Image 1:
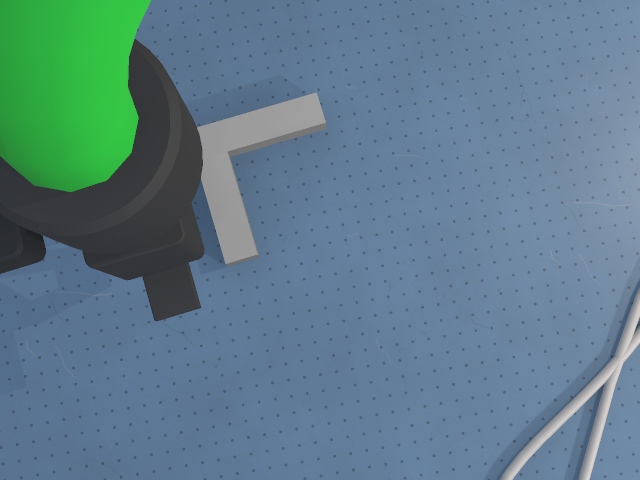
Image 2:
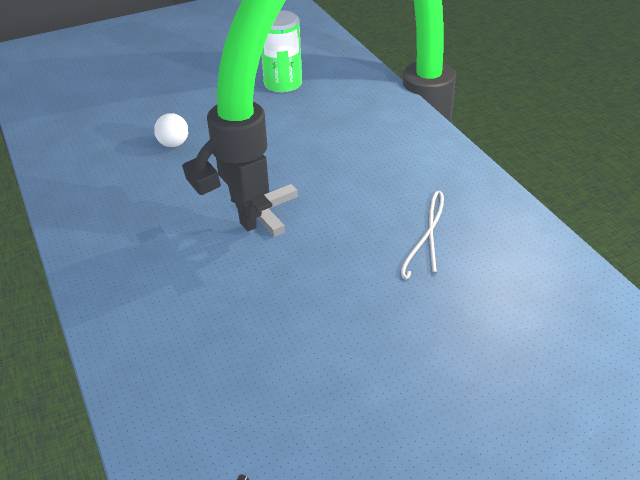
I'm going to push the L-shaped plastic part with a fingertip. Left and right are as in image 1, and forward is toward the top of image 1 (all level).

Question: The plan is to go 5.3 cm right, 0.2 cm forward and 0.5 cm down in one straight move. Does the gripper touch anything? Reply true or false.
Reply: true
